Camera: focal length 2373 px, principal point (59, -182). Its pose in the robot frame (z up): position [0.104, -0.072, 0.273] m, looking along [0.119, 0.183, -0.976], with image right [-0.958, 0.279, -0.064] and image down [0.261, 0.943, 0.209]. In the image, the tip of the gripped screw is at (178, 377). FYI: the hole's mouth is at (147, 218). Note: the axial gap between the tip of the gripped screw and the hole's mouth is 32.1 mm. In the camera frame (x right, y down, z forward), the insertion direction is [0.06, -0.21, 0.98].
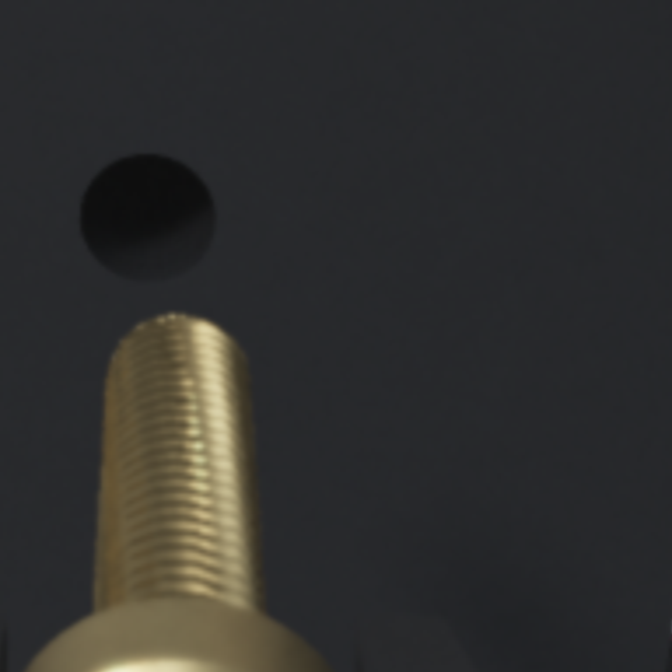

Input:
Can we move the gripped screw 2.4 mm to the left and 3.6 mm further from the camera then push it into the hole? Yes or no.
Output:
Yes. It's already straight, so go ahead.
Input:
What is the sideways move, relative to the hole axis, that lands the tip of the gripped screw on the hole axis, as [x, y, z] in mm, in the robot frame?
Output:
[3.4, 2.6, 0.0]
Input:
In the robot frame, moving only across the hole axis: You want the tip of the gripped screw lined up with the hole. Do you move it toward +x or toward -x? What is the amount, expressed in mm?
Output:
3.4 mm +x
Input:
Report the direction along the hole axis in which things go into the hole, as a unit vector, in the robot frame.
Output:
[0.00, 0.00, -1.00]
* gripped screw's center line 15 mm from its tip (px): (179, 520)
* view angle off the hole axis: 22°
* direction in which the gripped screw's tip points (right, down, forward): [0.05, -0.24, 0.97]
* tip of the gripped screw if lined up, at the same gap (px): (131, 433)
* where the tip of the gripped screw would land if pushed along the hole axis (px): (185, 172)
